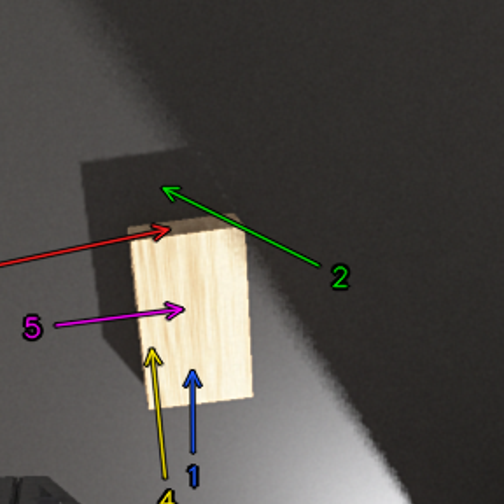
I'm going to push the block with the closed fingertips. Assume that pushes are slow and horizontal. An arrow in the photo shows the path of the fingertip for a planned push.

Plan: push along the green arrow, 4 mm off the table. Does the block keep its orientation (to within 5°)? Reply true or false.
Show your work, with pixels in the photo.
The push goes from [318, 265] to [163, 188].
In the photo, it goes mostly left.
The center of mass is at [190, 312]. Projected to the push's height, it's at [188, 308].
The push's line passes above the center of mass.
Pushing left, above the center of mass, turns it counterclockwise.
Answer: false
